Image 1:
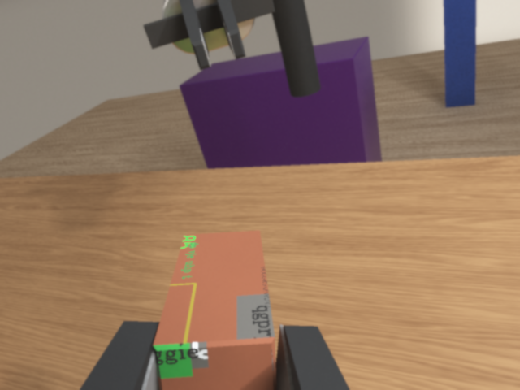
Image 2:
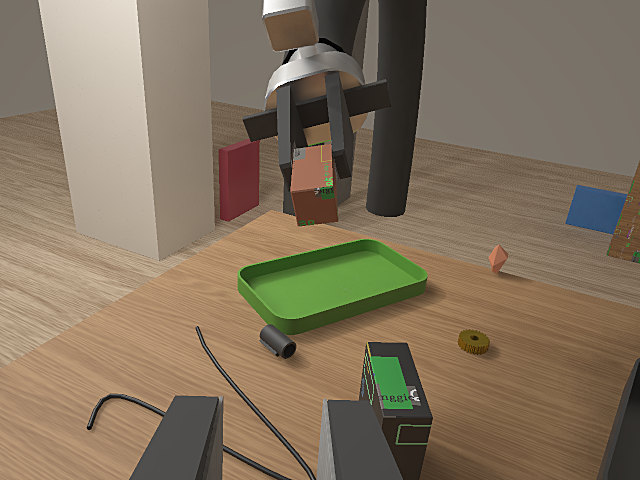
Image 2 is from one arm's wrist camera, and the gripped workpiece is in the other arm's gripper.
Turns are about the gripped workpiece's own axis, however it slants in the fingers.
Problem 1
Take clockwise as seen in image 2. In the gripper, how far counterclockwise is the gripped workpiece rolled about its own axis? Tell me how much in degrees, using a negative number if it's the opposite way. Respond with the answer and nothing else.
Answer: -6

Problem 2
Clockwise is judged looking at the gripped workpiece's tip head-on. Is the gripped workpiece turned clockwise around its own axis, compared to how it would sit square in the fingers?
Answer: yes

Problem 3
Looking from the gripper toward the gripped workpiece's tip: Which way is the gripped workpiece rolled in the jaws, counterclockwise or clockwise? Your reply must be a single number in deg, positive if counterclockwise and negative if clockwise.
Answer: 6

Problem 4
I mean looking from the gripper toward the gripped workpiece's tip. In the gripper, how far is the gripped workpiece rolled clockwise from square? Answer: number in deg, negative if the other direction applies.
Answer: -6
